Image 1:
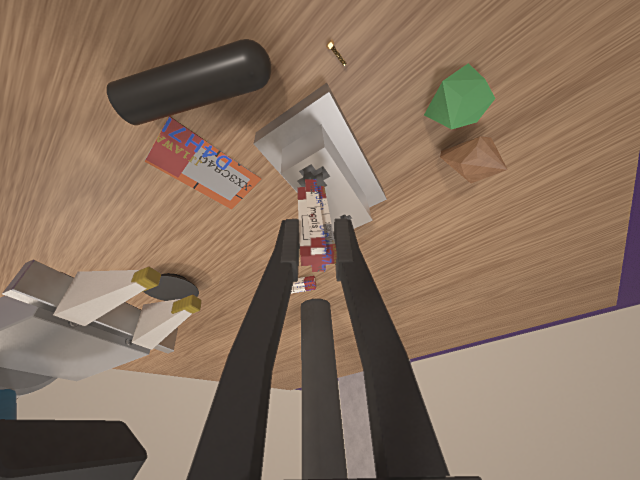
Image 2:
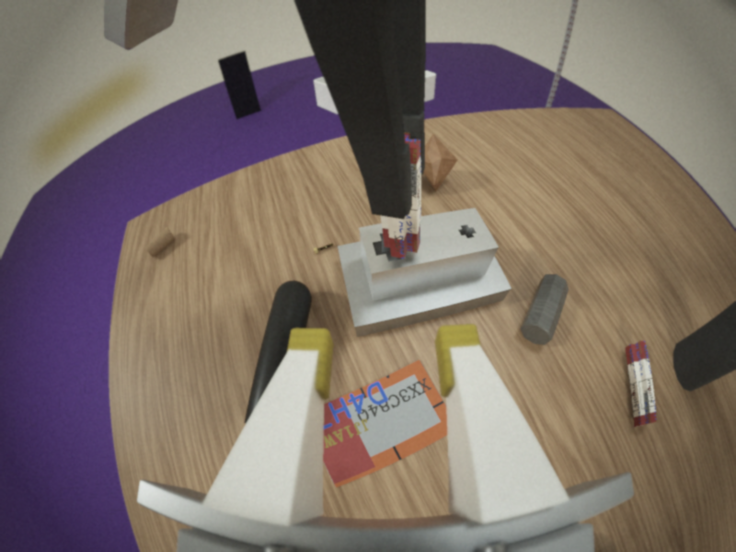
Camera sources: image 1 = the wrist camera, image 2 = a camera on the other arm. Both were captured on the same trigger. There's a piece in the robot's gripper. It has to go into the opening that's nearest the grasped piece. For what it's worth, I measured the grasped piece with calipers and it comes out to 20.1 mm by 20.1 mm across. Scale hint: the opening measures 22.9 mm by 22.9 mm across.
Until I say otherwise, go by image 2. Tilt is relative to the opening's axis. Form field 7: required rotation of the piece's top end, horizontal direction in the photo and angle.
Right, 5°
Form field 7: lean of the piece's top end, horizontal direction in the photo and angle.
Left, 5°
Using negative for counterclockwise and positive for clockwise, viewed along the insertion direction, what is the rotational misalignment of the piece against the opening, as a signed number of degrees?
+32°
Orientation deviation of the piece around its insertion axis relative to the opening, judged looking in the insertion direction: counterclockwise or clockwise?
clockwise
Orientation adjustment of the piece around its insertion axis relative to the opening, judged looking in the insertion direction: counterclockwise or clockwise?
counterclockwise
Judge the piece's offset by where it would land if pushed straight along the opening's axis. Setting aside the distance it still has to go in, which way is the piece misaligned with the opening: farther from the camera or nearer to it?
Nearer
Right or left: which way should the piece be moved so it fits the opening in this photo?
left
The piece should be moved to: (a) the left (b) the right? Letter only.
a
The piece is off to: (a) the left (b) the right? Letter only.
b
